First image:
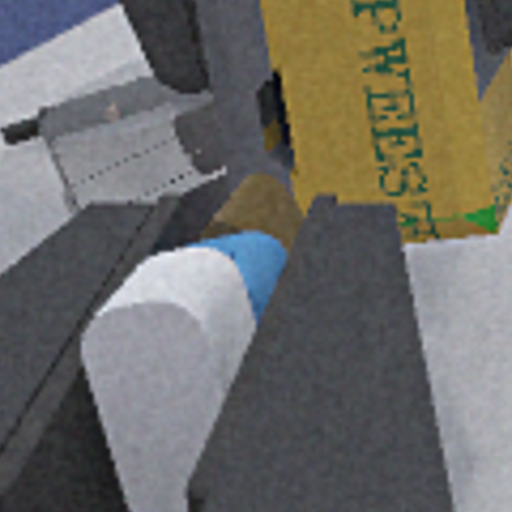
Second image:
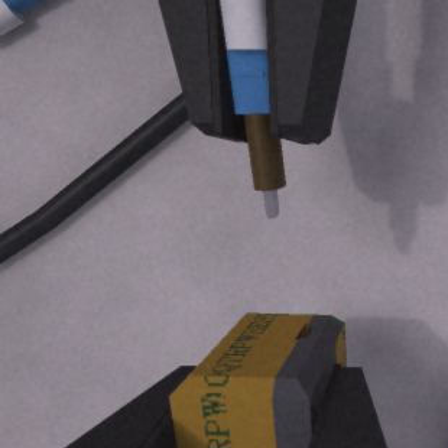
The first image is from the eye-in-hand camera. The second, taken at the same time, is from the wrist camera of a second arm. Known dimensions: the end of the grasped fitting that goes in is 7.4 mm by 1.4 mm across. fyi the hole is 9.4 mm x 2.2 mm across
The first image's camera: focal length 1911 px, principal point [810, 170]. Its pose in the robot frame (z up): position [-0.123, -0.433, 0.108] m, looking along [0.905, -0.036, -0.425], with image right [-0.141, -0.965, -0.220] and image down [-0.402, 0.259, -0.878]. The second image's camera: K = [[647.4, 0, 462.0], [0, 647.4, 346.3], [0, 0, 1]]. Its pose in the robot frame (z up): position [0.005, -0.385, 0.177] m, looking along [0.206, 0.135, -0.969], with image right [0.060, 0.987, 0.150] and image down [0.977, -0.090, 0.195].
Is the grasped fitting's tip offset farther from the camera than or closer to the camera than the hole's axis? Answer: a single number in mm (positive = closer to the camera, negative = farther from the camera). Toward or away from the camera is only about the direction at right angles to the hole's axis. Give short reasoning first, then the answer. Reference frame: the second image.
The second image: tip at [274, 216], hole at [306, 331]
The first image: tip at [289, 228], hole at [274, 123]
Let g be the gap along the axis, d the offset away from the second image's camera, and s the offset to the right in the second image
s ≈ -4.3 mm
In the second image it looks 21.0 mm out along the axis: 0.94 g + 0.35 d + 0.01 s = 21.0
In the first image it looks 6.0 mm across the axis (down is positive): 0.92 d - 0.39 s = 6.0
Solving: g = 20.6 mm, d = 4.7 mm
Answer: -4.7
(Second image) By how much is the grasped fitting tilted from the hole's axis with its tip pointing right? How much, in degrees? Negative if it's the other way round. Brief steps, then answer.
Tip at [274, 216]
30 mm back along its center line: [250, 31]
If it were straight, that would be at [259, 31]
The difference has a component of 9.3 px left
At about 6.42 px/mm, that's 9.3 / 6.42 = 1.4 mm
Its tail end leans asin(1.4 / 30) = 3° that way, so its tip points right
Answer: 3
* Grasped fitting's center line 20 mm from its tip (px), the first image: [231, 317]
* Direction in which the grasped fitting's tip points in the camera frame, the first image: [-0.09, -0.24, 0.97]
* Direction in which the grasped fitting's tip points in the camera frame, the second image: [0.02, 0.93, 0.37]
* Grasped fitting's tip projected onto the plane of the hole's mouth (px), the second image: [282, 324]
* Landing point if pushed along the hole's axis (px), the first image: [346, 157]
